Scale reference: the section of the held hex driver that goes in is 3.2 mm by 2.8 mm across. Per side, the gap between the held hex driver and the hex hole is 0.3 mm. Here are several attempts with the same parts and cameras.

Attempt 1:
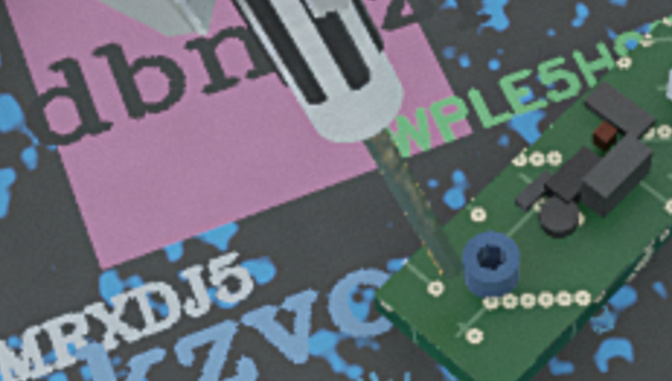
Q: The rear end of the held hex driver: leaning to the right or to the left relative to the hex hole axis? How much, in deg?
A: left, 16°

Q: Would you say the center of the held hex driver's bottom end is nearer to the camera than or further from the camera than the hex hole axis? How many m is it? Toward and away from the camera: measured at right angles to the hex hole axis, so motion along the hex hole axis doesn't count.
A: nearer, 0.0030 m
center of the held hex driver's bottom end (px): (452, 270)
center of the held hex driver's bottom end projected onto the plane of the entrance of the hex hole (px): (453, 279)

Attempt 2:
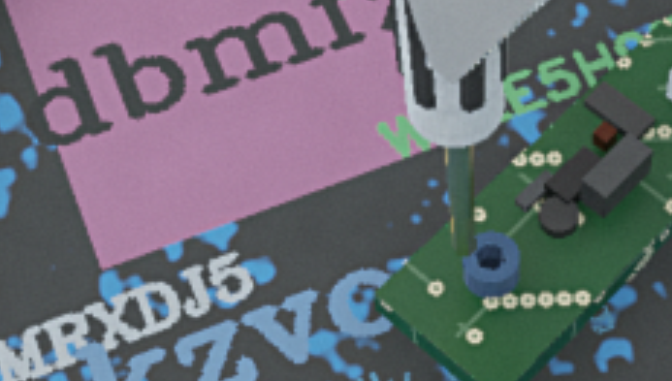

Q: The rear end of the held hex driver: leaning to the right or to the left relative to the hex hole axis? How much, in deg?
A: 0°
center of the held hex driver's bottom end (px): (464, 247)
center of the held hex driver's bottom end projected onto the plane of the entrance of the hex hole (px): (465, 257)

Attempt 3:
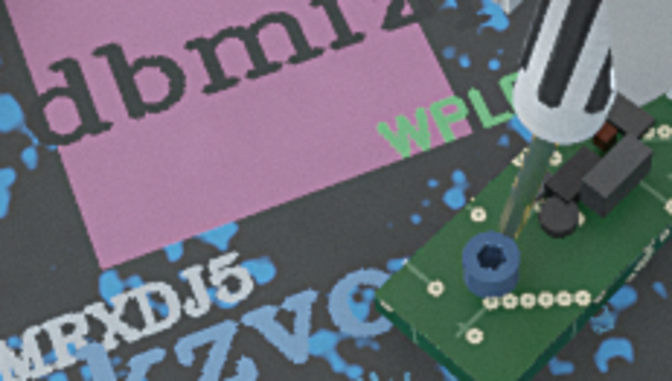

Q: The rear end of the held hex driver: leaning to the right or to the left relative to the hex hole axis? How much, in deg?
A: right, 10°

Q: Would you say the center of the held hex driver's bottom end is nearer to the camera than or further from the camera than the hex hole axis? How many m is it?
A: further, 0.0031 m
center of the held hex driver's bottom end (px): (509, 228)
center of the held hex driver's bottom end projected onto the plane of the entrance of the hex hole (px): (509, 235)

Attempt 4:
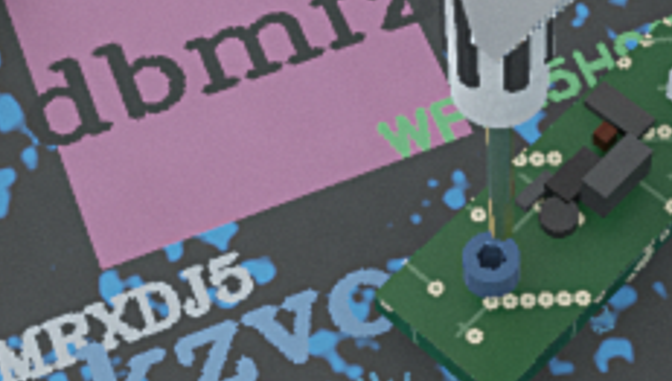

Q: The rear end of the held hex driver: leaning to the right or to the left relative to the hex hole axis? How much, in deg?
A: 0°

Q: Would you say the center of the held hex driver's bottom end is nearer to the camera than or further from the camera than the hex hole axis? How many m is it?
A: further, 0.0014 m
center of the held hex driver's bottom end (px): (502, 232)
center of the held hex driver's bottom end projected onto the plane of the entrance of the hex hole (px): (502, 247)

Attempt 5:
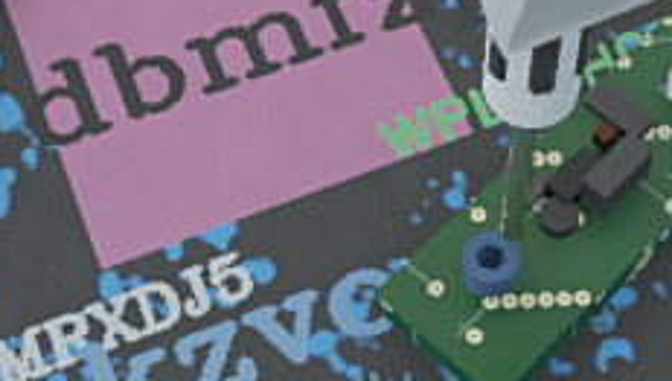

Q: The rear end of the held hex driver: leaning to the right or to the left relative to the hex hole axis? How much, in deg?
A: right, 4°

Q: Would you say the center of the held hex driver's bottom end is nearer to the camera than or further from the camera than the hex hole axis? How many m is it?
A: further, 0.0031 m
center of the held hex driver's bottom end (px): (512, 232)
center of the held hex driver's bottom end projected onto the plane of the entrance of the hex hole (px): (512, 235)
